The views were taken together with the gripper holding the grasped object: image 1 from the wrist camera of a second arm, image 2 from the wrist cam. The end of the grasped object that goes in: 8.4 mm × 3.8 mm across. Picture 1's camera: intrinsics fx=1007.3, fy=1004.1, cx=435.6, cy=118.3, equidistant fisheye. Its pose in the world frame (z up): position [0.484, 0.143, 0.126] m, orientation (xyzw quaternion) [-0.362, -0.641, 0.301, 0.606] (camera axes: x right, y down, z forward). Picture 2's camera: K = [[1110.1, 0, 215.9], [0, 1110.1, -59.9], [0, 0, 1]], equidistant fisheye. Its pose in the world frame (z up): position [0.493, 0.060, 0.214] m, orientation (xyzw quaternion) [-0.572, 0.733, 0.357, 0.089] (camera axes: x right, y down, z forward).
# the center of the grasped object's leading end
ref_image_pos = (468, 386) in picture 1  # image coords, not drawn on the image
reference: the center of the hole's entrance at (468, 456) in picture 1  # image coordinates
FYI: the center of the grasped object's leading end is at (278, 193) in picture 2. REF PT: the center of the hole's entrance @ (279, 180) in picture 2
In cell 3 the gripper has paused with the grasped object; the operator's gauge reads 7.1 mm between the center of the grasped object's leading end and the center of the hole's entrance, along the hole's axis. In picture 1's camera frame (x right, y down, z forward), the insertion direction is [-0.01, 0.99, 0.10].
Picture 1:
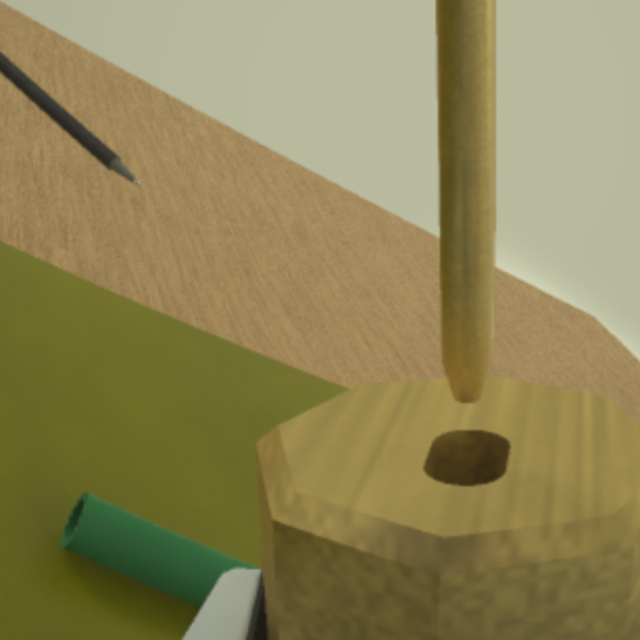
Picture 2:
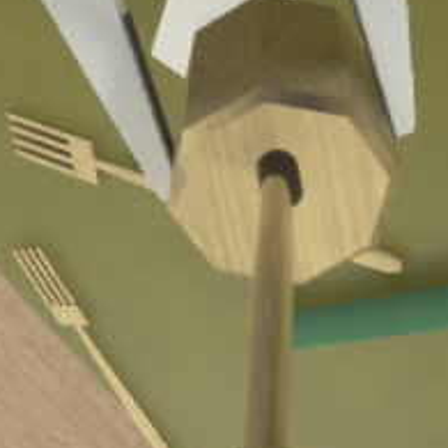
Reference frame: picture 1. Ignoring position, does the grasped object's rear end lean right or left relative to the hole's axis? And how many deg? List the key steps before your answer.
Leading end at (468, 386)
20 mm back along its center line: (468, 151)
If it were straight, that would be at (474, 138)
The difference has a component of 5.8 px left
At about 13.56 px/mm, that's 5.8 / 13.56 = 0.4 mm
Its rear end leans asin(0.4 / 20) = 1° that way, so its leading end points right
Final answer: 1 degree left

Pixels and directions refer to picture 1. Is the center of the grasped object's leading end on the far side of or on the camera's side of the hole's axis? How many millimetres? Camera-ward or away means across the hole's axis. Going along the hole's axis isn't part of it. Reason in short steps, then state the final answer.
Picture 1: leading end at (468, 386), hole at (468, 456)
Picture 2: leading end at (278, 193), hole at (279, 180)
Let g be the gap along the axis, d the offset away from picture 1's camera, and s the offset to the right in picture 1
s ≈ -0.1 mm
In picture 1 it looks 5.7 mm out along the axis: 0.91 g + 0.42 d = 5.7
In picture 2 it looks 2.0 mm out along the axis: 0.5 g + 0.84 d + 0.2 s = 2.0
Solving: g = 7.1 mm, d = -1.8 mm
Final answer: 1.8 mm to the camera's side

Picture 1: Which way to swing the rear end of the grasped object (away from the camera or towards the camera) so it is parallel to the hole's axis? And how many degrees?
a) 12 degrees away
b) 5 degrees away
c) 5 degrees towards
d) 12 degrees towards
a
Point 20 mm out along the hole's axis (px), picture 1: (473, 224)
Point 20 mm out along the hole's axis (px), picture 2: (282, 249)
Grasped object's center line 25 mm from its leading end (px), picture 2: (275, 252)
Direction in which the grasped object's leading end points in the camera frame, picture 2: [0.07, -0.09, 0.99]
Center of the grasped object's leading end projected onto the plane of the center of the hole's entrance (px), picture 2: (277, 170)
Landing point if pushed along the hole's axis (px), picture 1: (466, 465)

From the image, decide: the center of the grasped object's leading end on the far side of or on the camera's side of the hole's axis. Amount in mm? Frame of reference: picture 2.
1.8 mm to the camera's side

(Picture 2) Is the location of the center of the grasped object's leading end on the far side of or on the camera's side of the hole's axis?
Camera's side
